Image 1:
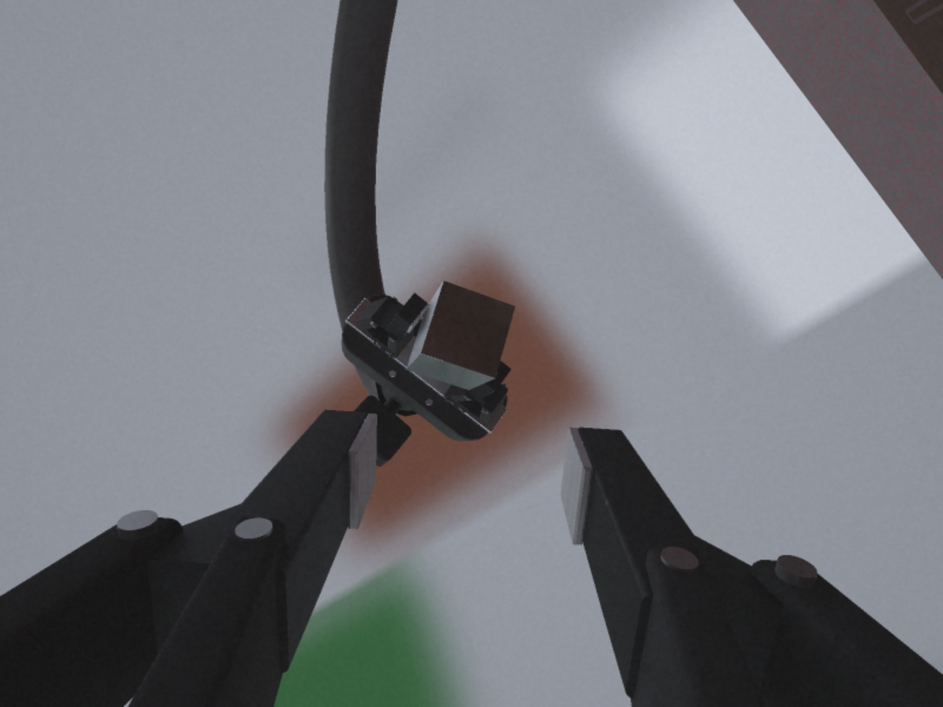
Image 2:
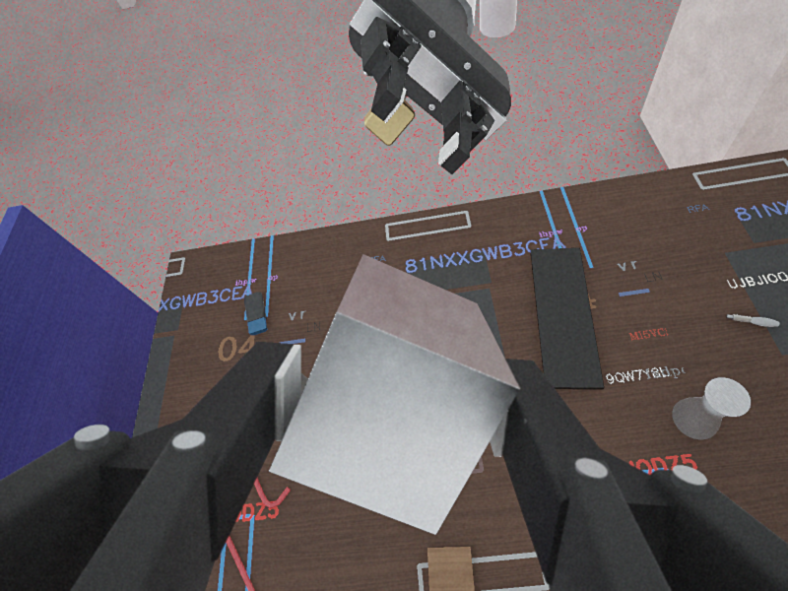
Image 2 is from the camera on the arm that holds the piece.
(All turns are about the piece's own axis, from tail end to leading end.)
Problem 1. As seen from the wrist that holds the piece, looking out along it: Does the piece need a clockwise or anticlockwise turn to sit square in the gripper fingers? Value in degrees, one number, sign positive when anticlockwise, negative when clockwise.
20.0
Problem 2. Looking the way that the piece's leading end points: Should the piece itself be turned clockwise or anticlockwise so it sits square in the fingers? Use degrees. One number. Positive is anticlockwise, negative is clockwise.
20.0
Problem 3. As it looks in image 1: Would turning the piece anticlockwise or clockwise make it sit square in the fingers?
Clockwise
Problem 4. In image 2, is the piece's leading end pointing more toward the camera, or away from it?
Away
